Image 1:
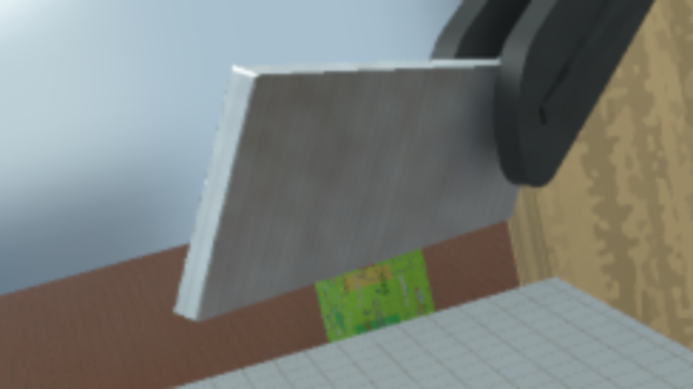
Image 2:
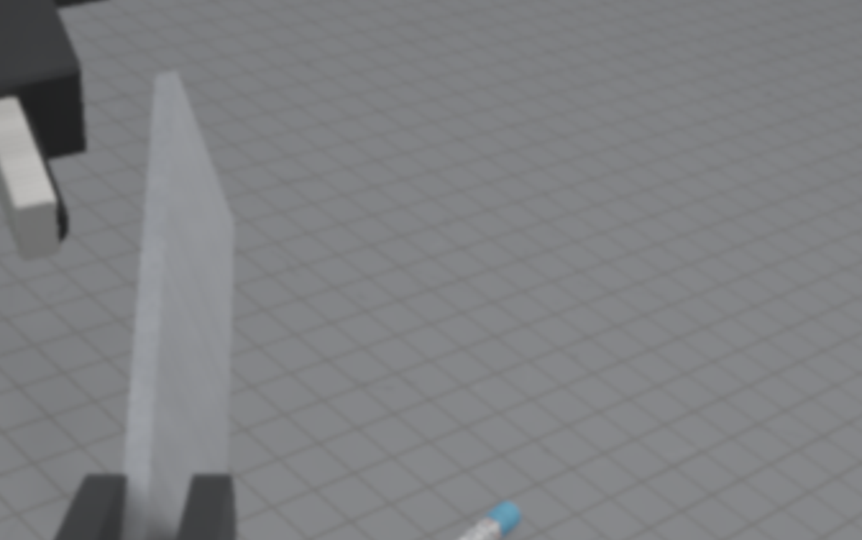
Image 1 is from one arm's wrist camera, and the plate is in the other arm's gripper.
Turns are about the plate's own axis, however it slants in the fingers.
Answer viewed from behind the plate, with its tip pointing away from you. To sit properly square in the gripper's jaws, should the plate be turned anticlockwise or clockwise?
clockwise

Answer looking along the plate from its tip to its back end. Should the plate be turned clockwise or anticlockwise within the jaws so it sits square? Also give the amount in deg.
anticlockwise, 14°

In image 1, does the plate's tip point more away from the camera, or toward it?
toward

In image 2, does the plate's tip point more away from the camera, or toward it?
away

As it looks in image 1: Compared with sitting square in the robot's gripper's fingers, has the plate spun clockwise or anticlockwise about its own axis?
clockwise
